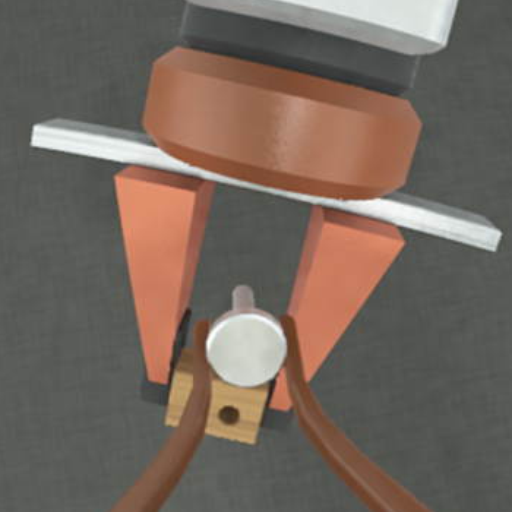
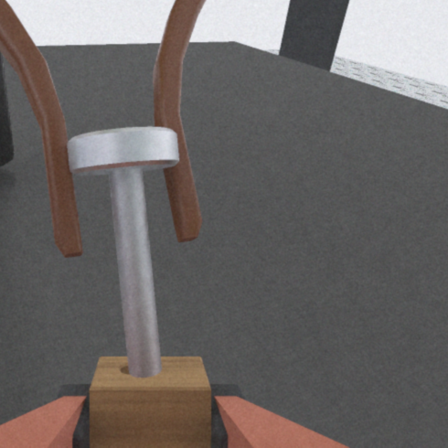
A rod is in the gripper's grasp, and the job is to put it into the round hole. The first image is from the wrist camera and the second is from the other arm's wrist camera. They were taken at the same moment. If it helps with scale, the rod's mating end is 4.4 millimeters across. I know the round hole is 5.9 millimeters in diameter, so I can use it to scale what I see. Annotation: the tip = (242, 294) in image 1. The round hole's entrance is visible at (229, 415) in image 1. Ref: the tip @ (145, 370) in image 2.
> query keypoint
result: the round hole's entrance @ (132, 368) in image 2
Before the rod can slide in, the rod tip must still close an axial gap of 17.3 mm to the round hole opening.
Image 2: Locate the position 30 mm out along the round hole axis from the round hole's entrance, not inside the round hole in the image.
(132, 239)
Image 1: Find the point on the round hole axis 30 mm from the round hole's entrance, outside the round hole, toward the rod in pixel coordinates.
(217, 479)
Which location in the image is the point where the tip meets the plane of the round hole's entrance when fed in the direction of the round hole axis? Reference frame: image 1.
(248, 272)
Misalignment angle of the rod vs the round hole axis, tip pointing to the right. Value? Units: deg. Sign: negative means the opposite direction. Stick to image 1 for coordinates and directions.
-6
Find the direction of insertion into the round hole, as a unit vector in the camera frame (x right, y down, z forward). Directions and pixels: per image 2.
[0.00, 1.00, 0.06]
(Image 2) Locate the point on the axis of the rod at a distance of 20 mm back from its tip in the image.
(130, 219)
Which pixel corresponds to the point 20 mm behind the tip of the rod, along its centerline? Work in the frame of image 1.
(245, 329)
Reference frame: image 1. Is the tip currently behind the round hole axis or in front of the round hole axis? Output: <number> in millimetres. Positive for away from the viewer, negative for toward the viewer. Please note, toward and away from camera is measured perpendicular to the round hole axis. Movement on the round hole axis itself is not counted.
-40.5
